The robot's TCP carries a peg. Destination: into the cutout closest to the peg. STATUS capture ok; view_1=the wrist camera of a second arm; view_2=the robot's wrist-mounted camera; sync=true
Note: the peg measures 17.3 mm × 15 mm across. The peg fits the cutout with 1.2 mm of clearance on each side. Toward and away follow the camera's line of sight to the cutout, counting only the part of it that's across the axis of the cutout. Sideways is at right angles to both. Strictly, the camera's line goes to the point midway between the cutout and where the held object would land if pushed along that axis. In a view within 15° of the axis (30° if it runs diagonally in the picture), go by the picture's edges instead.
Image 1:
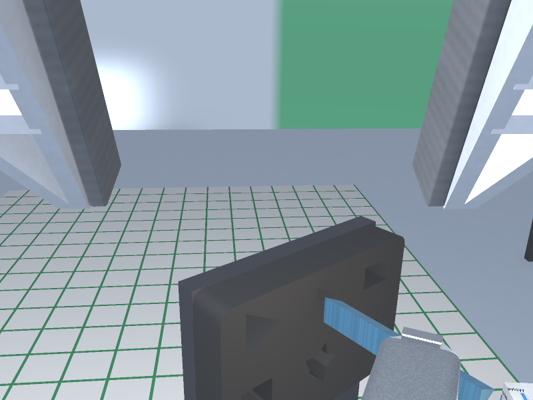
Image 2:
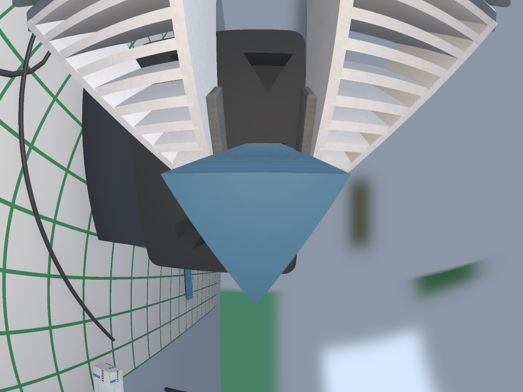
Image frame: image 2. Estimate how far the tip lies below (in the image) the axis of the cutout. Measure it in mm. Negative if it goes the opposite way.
-1.1
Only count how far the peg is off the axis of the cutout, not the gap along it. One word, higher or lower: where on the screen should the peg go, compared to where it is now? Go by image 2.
lower
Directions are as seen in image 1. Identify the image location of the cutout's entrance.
[323, 299]
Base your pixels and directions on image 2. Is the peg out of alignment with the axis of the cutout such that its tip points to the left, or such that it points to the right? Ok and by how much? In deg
1° right
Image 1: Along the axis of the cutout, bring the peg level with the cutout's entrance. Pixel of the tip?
[322, 302]
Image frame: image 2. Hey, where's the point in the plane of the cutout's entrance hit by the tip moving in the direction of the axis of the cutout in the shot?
[264, 151]
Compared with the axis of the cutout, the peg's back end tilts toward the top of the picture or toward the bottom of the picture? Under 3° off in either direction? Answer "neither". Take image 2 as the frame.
neither
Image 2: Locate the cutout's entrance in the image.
[266, 153]
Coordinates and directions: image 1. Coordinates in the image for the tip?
[330, 306]
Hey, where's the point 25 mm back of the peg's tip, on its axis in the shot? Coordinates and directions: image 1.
[362, 326]
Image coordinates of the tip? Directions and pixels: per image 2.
[264, 152]
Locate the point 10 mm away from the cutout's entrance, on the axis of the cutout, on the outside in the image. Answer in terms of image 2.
[266, 154]
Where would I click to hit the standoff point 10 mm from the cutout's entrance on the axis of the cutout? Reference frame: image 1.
[335, 306]
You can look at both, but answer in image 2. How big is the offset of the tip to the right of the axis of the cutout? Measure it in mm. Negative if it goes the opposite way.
-1.3
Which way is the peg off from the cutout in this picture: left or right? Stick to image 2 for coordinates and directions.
left
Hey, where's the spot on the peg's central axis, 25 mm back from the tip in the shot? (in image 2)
[263, 156]
